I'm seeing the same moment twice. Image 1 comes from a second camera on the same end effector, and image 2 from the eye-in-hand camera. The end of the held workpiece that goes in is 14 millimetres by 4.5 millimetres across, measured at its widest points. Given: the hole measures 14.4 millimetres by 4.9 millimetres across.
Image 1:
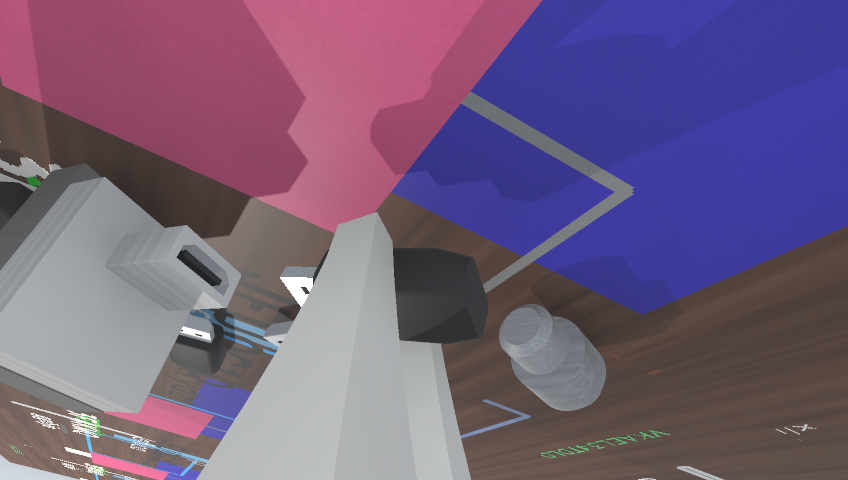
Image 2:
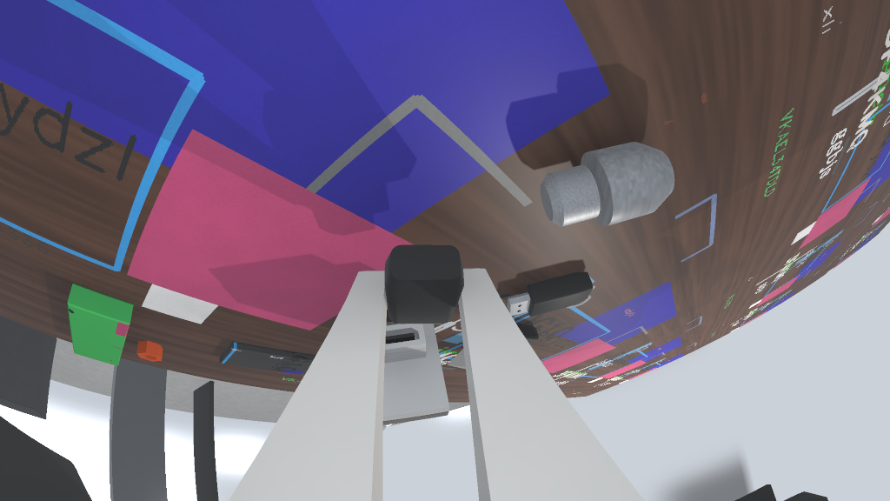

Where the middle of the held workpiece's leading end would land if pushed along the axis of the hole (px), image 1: [225, 296]
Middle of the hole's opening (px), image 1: [206, 268]
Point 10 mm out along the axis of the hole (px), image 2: [396, 325]

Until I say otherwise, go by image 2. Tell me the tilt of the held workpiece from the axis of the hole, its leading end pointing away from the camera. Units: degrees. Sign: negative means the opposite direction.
4.2

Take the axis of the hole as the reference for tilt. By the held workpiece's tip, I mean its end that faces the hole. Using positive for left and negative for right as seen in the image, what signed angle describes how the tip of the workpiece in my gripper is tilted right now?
2.5°
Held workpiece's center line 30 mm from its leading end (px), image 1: [437, 296]
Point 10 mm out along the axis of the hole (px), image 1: [243, 264]

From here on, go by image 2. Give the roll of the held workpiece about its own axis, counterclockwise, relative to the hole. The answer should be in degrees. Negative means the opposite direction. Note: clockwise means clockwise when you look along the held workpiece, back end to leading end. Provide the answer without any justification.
-7.6
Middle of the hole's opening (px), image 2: [398, 335]
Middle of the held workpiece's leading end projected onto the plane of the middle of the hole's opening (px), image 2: [420, 338]
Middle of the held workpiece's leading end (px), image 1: [300, 291]

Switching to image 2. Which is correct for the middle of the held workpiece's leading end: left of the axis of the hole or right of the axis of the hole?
Right
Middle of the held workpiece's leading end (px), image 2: [419, 317]
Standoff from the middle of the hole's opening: 20 mm

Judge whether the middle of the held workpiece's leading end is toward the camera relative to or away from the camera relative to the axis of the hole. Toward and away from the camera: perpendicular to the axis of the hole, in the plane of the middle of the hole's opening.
Toward

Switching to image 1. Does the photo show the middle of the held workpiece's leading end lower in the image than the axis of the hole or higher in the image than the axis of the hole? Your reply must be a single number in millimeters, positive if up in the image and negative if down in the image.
-6

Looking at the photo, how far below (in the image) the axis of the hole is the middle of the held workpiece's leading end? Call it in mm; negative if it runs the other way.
6
